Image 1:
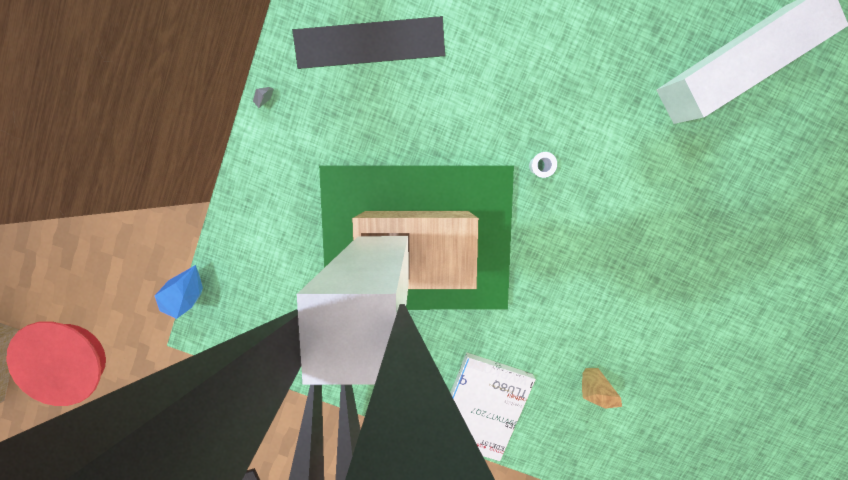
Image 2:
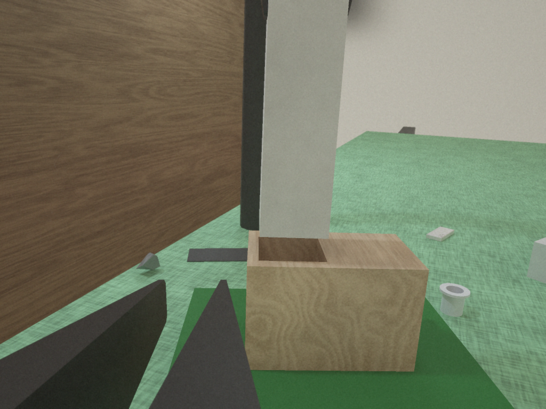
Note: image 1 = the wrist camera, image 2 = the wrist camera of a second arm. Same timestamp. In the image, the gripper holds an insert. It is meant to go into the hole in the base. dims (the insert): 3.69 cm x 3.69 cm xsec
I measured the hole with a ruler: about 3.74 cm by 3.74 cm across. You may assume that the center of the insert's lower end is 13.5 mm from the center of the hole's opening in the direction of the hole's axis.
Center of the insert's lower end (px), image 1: (383, 260)
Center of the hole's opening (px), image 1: (385, 256)
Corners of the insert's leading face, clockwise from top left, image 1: (358, 236), (408, 236), (408, 284), (359, 284)
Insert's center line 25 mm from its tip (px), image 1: (379, 269)
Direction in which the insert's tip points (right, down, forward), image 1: [-0.01, -0.17, 0.98]
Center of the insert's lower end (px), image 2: (291, 226)
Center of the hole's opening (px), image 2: (290, 248)
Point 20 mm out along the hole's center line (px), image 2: (292, 215)
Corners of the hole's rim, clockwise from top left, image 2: (258, 236), (317, 238), (327, 262), (258, 260)
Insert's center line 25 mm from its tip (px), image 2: (294, 184)
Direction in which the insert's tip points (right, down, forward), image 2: [-0.04, 0.96, 0.27]
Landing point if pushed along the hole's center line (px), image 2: (290, 248)
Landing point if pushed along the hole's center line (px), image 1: (385, 256)
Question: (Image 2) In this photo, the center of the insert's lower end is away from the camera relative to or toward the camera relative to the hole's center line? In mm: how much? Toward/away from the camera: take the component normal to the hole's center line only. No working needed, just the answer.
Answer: 0 mm
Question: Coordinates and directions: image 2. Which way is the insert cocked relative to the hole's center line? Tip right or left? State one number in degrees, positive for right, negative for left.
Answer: 0
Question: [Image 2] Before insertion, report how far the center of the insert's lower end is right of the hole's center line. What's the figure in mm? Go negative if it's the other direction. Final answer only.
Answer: 0
